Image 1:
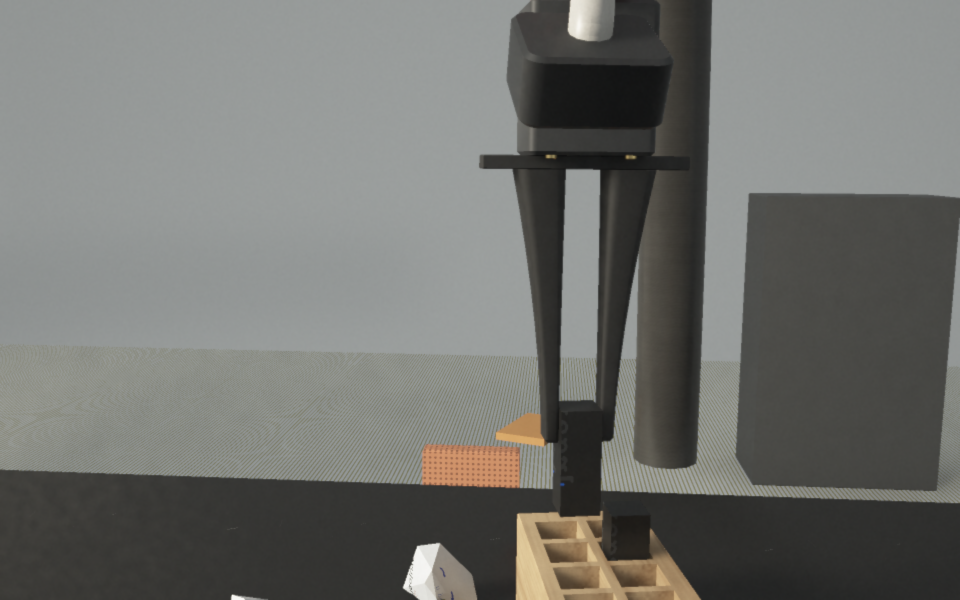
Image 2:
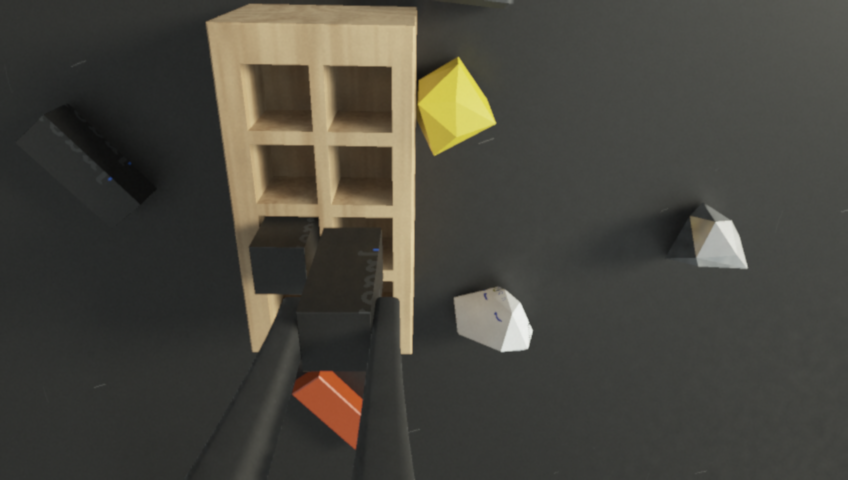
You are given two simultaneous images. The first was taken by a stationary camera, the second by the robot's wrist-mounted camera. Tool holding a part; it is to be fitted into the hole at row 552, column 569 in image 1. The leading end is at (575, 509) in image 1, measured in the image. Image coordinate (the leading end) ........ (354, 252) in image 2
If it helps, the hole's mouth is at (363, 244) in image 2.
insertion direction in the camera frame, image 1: [-0.01, 0.99, 0.15]
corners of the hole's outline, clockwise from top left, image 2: (331, 216), (393, 217), (393, 270), (335, 269)
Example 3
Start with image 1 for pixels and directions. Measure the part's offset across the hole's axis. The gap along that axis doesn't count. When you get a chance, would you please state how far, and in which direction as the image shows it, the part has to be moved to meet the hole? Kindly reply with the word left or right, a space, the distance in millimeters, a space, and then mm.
left 2.5 mm
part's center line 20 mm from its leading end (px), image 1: (576, 467)
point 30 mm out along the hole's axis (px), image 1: (571, 491)
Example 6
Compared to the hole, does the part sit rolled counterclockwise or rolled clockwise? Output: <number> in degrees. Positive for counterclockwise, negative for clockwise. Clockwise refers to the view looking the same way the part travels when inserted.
1.0
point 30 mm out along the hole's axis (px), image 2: (355, 286)
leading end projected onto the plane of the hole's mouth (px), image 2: (361, 220)
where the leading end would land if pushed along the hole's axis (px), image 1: (574, 561)
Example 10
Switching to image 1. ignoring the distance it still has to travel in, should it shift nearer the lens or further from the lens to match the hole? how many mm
further from the lens, 9.5 mm
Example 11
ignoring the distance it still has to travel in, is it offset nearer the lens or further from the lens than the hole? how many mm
nearer the lens, 9.5 mm
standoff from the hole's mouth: 25.2 mm
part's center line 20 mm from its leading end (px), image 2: (347, 284)
